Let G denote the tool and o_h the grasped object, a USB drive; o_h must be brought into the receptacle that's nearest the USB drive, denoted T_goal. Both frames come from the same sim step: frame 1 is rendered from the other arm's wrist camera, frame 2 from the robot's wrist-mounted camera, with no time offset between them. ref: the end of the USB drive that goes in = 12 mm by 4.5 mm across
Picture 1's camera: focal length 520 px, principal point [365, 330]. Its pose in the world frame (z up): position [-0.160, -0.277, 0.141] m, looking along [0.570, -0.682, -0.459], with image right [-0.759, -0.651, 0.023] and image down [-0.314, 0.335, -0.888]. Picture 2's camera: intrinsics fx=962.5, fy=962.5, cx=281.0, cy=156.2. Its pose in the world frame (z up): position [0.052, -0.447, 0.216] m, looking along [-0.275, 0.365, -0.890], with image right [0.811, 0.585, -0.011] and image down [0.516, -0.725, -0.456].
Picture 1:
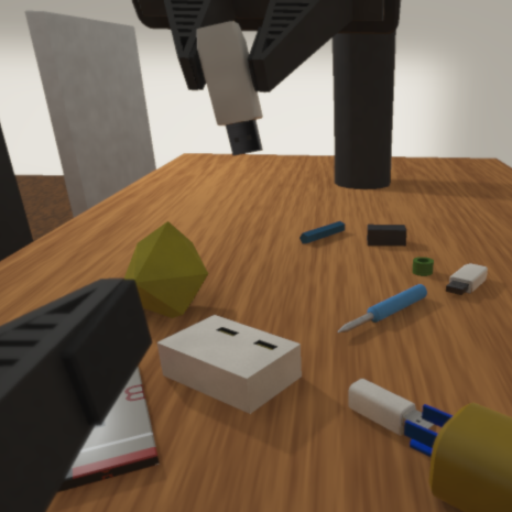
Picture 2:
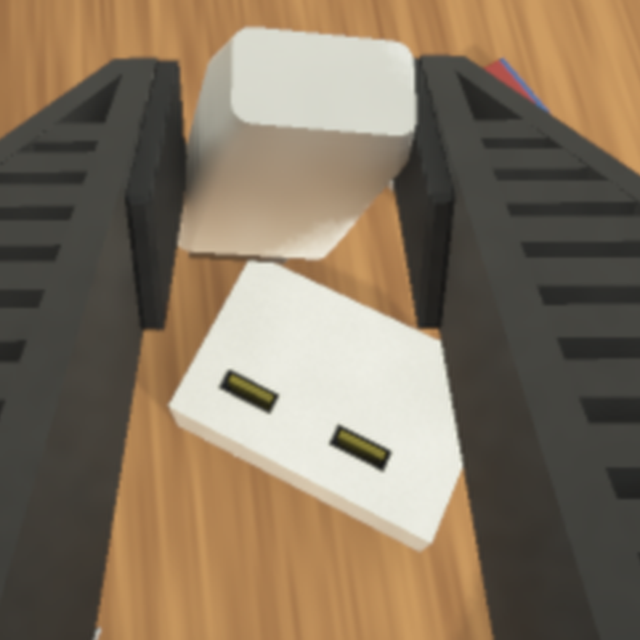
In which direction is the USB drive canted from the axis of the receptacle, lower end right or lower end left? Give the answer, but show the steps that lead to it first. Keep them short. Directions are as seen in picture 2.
Lower end at [237, 243]
30 mm back along its center line: [285, 154]
If it were straight, that would be at [221, 124]
The difference has a component of 64.3 px right
At about 10.6 px/mm, that's 64.3 / 10.6 = 6.1 mm
Its rear end leans asin(6.1 / 30) = 12° that way, so its lower end points left
=> left
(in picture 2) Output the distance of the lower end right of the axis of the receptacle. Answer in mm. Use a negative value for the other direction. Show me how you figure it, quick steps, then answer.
Lower end at [237, 243], receptacle at [248, 391]
Gap along the axis ≈ 87.8 mm
Pushed straight in, it lands at [259, 405]
Its miss has a component of 11.1 px right
Scale that way ≈ 4.89 px/mm
Offset = 11.1 / 4.89 = 2.3 mm
=> +2.3
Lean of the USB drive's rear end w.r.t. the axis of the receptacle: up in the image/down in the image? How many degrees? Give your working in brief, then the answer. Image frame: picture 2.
Lower end at [237, 243]
30 mm back along its center line: [285, 154]
If it were straight, that would be at [221, 124]
The difference has a component of 26.5 px down in the image
At about 9.35 px/mm, that's 26.5 / 9.35 = 2.8 mm
Its rear end leans asin(2.8 / 30) = 5° that way, so its lower end points up in the image
=> 5° down
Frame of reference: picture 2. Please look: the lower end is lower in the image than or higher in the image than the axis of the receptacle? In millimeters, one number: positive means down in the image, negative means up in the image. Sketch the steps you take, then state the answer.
Lower end at [237, 243], receptacle at [248, 391]
Gap along the axis ≈ 87.8 mm
Pushed straight in, it lands at [259, 405]
Its miss has a component of 14.6 px down in the image
Scale that way ≈ 4.92 px/mm
Offset = 14.6 / 4.92 = 3.0 mm
=> +3.0
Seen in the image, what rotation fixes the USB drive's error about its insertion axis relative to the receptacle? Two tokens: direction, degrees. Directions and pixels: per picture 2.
clockwise 27
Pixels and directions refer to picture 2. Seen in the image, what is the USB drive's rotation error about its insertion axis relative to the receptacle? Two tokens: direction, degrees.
anticlockwise 27
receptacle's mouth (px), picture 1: [265, 344]
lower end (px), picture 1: [248, 153]
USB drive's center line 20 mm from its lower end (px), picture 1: [235, 100]
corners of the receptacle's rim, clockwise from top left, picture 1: [252, 343], [259, 339], [278, 346], [272, 350]
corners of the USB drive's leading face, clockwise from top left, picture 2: [189, 223], [285, 229], [285, 264], [187, 258]
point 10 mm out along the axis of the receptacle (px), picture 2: [246, 379]
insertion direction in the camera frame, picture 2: [0.01, 0.46, 0.89]
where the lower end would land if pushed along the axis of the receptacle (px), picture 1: [262, 341]
